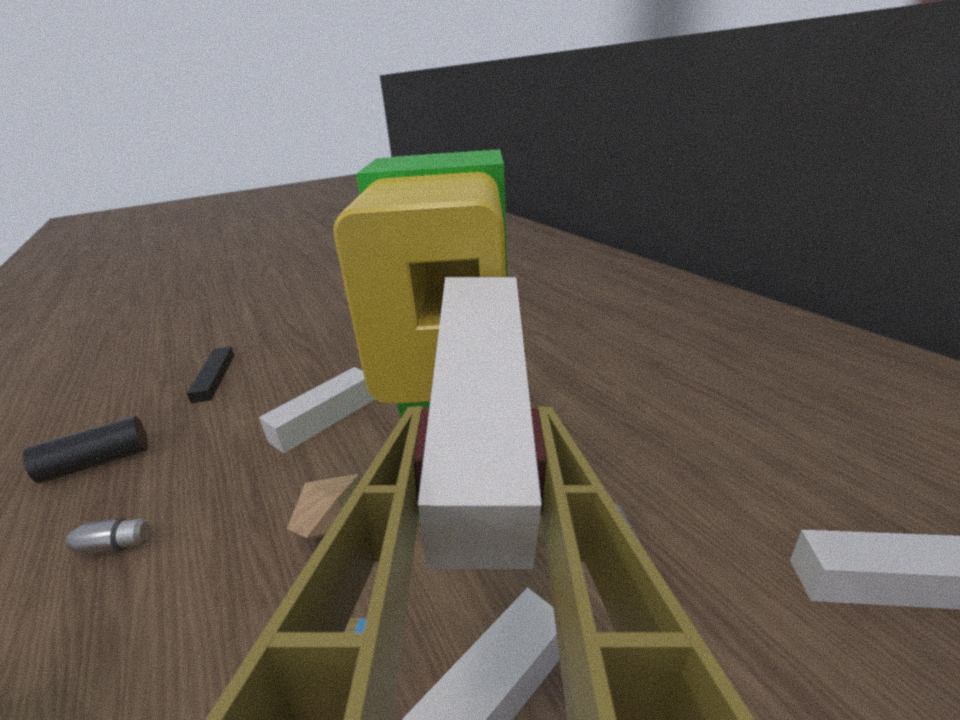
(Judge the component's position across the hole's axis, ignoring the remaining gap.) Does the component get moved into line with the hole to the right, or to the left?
left

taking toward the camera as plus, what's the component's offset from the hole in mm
-3 mm

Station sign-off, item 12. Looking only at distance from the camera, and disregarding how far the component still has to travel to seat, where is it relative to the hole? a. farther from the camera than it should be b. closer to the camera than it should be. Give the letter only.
a

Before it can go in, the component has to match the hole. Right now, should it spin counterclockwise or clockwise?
counterclockwise

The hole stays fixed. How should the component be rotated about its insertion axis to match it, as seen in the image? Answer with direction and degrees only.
counterclockwise 4 degrees

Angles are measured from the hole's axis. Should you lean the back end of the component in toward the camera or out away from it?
toward

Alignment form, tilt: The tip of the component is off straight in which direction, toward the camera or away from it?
The tip is off straight by 9° toward the camera.
